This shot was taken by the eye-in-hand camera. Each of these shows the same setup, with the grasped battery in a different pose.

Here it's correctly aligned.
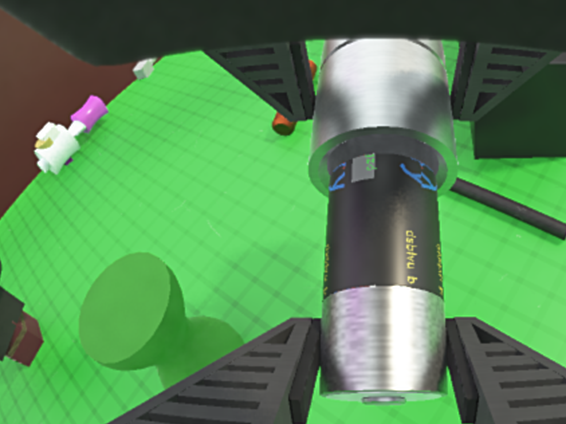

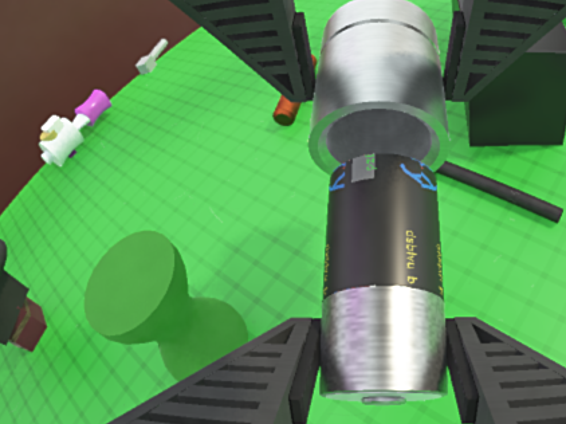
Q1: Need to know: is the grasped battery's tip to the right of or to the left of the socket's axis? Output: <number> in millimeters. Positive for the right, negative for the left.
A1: 1.0
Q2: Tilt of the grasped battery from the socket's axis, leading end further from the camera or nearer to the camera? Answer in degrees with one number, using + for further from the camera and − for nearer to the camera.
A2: 0
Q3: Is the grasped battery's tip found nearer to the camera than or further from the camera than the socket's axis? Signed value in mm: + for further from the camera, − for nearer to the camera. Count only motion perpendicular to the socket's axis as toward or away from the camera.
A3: -1.8
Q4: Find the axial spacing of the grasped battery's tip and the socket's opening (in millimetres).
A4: 11.9

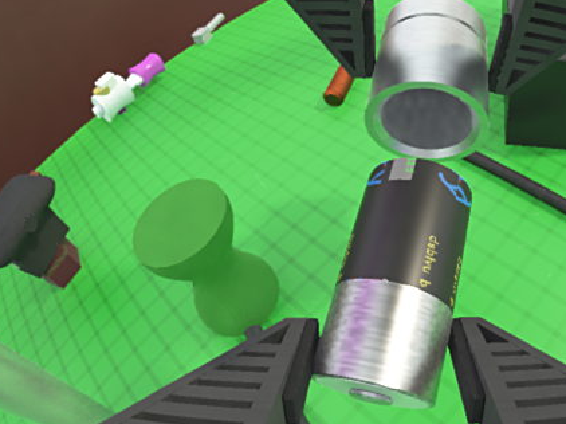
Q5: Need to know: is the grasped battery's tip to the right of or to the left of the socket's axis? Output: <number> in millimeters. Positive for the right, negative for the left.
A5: 0.1
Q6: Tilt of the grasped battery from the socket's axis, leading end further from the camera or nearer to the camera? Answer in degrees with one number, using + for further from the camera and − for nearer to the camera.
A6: 3
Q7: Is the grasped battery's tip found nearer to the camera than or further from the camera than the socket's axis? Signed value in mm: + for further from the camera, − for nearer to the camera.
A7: -7.6
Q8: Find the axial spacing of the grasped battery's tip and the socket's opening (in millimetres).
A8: 27.7

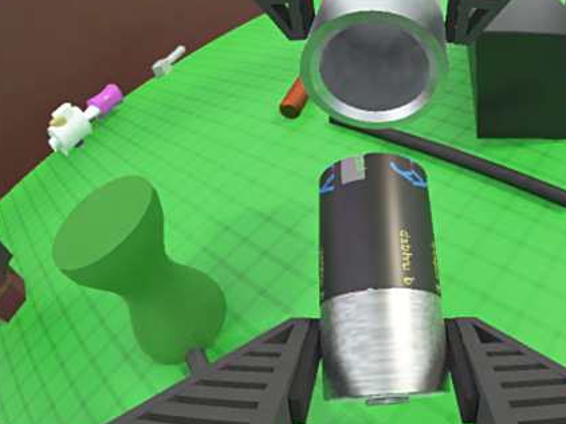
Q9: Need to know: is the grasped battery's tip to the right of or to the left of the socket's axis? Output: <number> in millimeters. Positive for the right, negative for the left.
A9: 2.5
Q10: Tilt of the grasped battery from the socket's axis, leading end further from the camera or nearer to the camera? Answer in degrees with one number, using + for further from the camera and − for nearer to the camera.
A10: -8
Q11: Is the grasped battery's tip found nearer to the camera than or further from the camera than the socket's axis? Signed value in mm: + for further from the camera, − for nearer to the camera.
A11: 15.3
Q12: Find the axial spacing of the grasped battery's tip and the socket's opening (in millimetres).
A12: 22.0

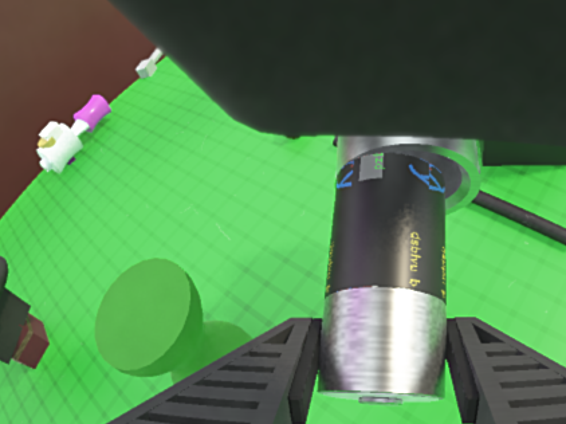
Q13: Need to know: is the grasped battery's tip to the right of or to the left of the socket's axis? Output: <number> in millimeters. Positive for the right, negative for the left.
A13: -4.2
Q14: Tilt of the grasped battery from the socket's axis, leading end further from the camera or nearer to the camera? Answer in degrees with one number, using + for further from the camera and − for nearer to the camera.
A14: -1
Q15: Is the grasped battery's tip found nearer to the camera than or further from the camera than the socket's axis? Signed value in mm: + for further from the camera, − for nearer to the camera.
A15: -5.0
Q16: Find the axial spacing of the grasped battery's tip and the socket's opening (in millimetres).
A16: 1.6

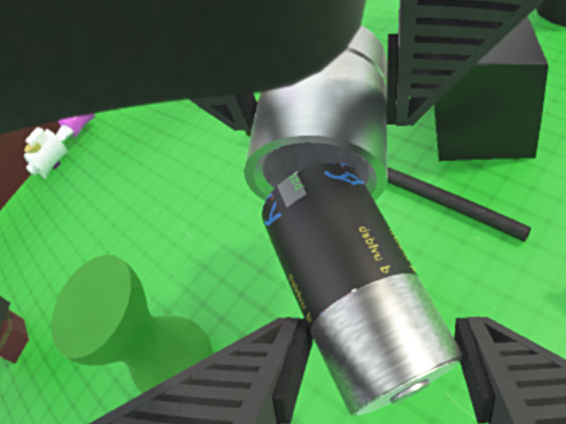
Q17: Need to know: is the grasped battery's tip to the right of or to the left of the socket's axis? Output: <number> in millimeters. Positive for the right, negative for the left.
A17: -0.4
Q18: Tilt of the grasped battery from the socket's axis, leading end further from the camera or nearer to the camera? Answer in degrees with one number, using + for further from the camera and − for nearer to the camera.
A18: 7
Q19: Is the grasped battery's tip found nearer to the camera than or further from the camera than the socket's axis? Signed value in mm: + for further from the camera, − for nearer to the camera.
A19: -2.5
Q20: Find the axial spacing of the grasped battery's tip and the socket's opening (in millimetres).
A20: 7.1

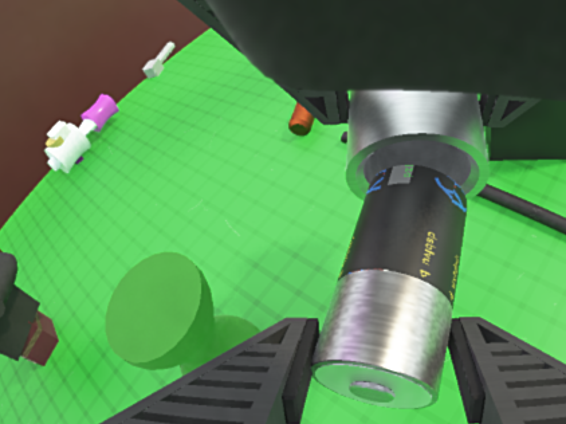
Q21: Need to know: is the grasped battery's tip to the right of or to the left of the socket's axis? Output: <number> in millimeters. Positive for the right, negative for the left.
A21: -0.4
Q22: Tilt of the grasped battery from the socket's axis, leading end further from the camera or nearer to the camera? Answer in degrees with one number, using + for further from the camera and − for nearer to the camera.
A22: 13
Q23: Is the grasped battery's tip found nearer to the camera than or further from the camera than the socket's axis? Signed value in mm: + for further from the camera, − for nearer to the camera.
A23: 3.1
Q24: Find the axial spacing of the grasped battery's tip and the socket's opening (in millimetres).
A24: 5.1

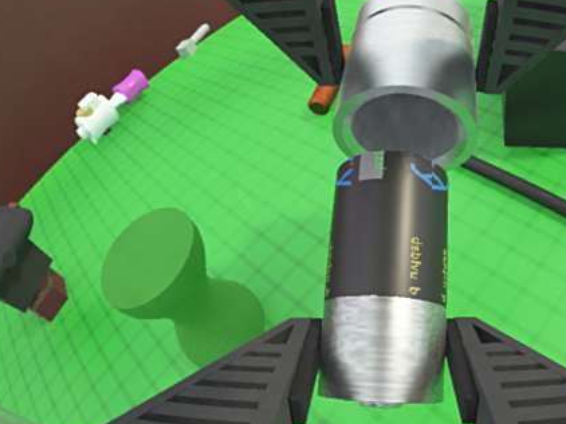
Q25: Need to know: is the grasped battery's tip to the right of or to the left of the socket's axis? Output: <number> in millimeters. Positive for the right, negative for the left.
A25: -2.0
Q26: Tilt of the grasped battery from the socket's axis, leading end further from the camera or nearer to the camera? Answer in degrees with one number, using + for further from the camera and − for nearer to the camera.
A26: -7
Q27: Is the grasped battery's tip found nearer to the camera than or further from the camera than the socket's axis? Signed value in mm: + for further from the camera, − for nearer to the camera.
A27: -1.6
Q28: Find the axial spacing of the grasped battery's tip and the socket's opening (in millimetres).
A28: 13.6
